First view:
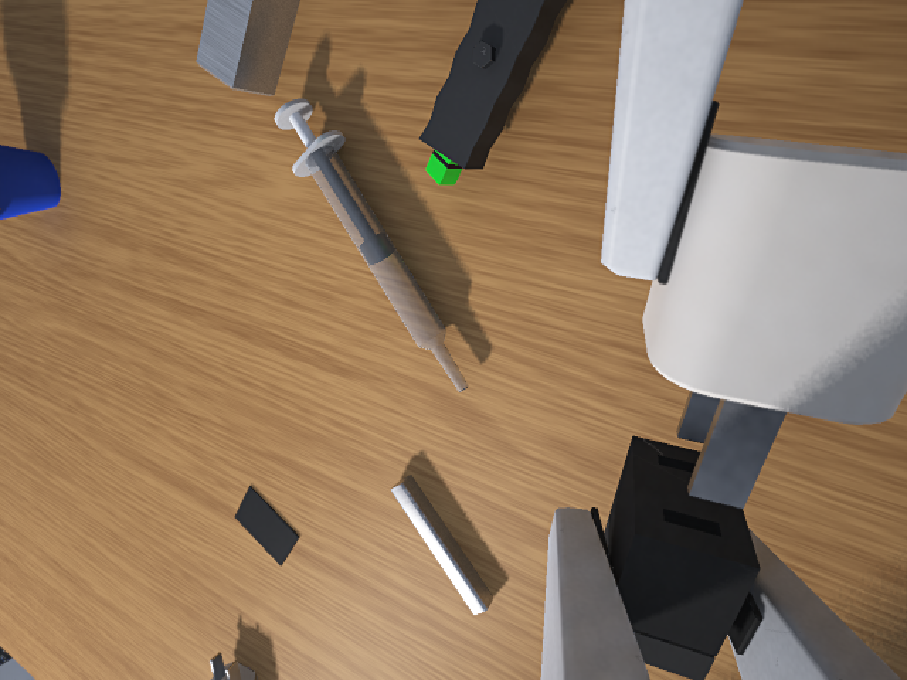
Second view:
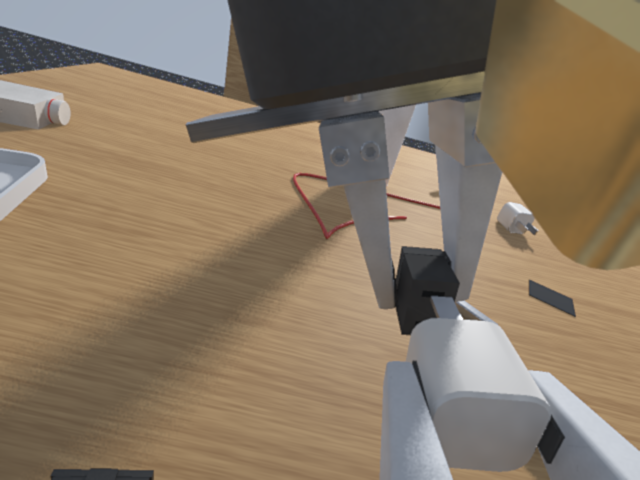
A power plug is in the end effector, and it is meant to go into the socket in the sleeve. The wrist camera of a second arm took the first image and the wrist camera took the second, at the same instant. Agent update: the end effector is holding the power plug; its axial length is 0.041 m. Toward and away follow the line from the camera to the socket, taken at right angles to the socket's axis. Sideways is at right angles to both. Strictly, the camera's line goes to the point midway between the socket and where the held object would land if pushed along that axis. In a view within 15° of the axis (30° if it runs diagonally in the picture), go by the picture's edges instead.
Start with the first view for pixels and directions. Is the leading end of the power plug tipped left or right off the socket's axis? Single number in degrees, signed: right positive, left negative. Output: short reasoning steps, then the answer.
Leading end at [705, 468]
30 mm back along its center line: [788, 254]
If it were straight, that would be at [788, 254]
The difference has a component of 0.0 px right
At about 10.6 px/mm, that's 0.0 / 10.6 = 0.0 mm
Its tail end leans asin(0.0 / 30) = 0° that way
Answer: 0
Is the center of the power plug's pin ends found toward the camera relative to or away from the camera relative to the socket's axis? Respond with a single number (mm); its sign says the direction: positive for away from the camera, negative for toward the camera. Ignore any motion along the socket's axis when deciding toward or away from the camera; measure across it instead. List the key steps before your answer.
The first view: leading end at [705, 468], socket at [686, 491]
The second view: leading end at [437, 314], socket at [429, 310]
Let g be the gap along the axis, d the offset away from the first view's camera, and s the offset to the right in the first view
s ≈ 1.2 mm
In the first view it looks 3.9 mm out along the axis: 0.81 g + 0.59 d = 3.9
In the second view it looks 1.7 mm across the axis (right is positive): -0.7 d - 0.71 s = 1.7
Solving: g = 7.5 mm, d = -3.6 mm
Answer: -3.6
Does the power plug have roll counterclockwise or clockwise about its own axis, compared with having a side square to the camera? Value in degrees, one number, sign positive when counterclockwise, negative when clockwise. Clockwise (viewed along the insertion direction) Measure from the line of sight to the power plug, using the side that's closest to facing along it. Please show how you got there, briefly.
Across its leading end, its midline runs from [681, 462] to [730, 474]
Square to the camera, that would run from [681, 458] to [730, 478]
So it's rolled about 19° counterclockwise
Answer: 19
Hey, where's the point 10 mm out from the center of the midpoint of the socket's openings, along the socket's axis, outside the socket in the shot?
[707, 437]
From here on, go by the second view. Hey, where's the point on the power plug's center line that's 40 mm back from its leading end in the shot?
[482, 432]
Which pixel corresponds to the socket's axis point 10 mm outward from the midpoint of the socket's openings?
[436, 329]
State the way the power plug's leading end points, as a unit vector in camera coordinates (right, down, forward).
[0.05, -0.44, 0.90]
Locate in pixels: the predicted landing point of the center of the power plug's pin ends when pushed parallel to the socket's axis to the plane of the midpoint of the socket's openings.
[431, 300]
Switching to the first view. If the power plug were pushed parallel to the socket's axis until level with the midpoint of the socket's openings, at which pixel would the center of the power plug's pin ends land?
[689, 509]
